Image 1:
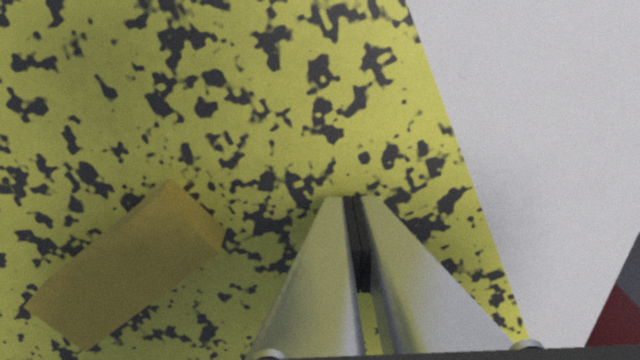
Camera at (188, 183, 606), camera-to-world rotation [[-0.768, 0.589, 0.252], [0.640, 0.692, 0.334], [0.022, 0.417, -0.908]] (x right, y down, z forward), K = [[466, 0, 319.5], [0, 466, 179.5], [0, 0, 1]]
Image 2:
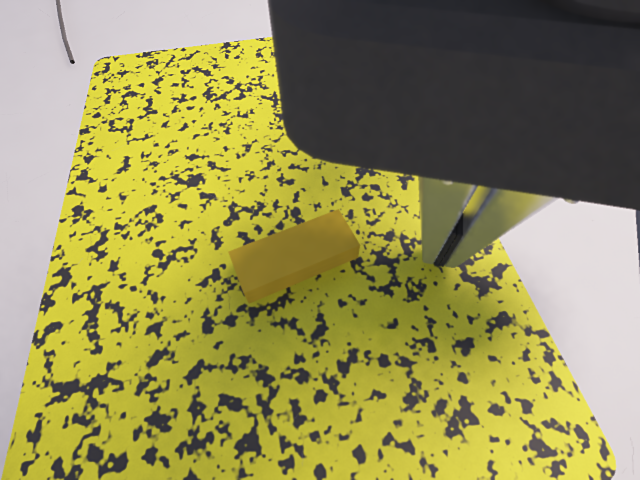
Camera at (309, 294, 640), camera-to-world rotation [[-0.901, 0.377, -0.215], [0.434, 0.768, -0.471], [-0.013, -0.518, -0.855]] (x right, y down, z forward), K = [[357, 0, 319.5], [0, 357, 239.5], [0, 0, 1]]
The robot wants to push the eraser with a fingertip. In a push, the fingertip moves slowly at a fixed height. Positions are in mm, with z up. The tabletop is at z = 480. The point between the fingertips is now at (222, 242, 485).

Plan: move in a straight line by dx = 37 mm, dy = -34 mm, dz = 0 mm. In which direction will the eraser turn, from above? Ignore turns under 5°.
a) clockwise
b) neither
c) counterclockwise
c

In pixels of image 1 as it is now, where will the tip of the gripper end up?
(177, 209)

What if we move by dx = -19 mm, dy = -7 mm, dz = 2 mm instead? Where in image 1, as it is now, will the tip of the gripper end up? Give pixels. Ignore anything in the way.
(392, 162)
